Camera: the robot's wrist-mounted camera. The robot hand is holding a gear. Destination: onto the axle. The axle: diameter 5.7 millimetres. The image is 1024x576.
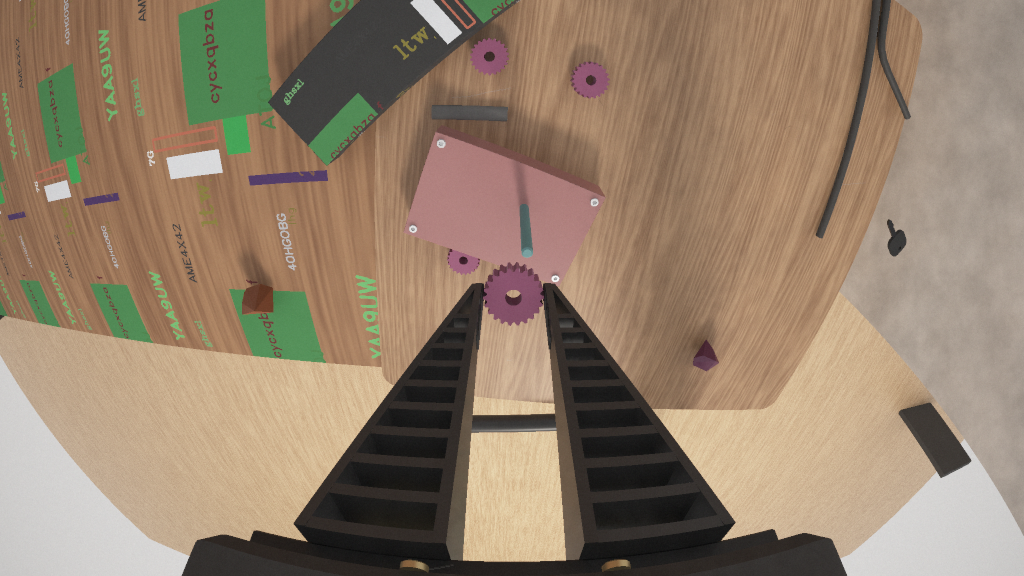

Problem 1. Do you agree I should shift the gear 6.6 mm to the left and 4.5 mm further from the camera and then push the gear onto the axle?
Not yet. That move goes the wrong way. Swing the gear's rear end 14 degrees further from the camera, pivoting on its leading end. Move the gear 6.6 mm to the right and 4.5 mm further from the camera. Then slide it straight on.
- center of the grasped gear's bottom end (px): x=513, y=290
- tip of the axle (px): x=527, y=253
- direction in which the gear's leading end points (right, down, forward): [0.00, -0.31, 0.95]
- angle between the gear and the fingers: 13 degrees
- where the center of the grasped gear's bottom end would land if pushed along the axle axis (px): x=513, y=245
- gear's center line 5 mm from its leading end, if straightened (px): x=513, y=296
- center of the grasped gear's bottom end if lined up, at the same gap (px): x=530, y=298
